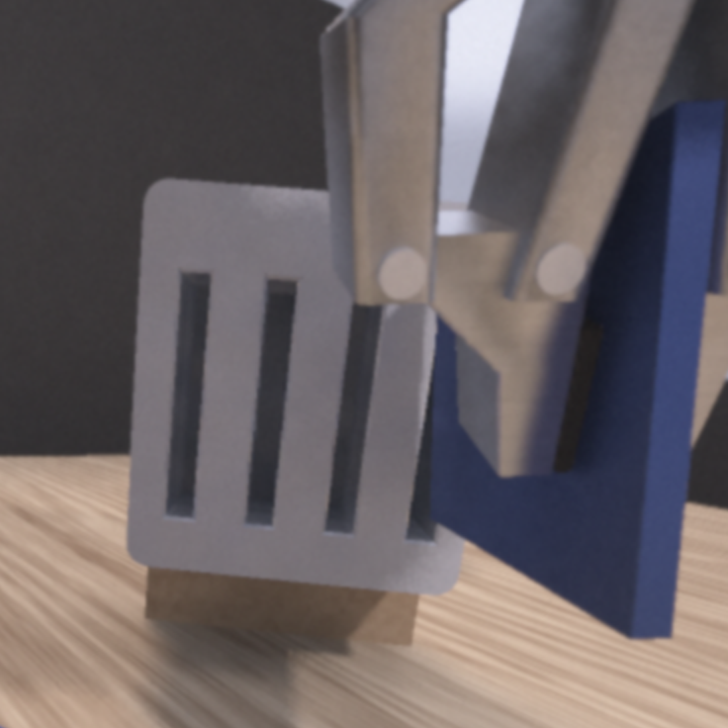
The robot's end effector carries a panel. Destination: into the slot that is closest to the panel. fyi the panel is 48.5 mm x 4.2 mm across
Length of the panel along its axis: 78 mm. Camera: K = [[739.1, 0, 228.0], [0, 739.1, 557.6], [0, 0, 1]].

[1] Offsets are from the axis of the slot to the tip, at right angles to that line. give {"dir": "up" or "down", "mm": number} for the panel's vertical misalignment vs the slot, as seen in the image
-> {"dir": "up", "mm": 5.8}
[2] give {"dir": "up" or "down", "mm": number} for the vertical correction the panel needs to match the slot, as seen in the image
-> {"dir": "down", "mm": 5.8}
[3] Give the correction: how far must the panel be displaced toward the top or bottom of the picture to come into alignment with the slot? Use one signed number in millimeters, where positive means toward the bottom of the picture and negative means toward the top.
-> +5.8 mm
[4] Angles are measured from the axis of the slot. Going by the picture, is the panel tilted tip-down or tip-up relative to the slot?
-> tip-down
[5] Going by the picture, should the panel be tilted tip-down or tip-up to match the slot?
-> tip-up
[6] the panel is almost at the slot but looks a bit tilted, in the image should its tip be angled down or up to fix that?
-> its tip should be angled up.
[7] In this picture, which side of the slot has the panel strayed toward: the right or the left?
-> It has strayed toward the left.
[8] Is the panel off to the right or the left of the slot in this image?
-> The left
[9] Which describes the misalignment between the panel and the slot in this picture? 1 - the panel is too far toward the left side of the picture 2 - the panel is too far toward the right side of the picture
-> 1
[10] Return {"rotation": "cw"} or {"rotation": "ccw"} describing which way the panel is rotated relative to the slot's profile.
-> {"rotation": "ccw"}
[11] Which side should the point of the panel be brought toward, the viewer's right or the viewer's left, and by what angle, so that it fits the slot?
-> The viewer's right, 3°
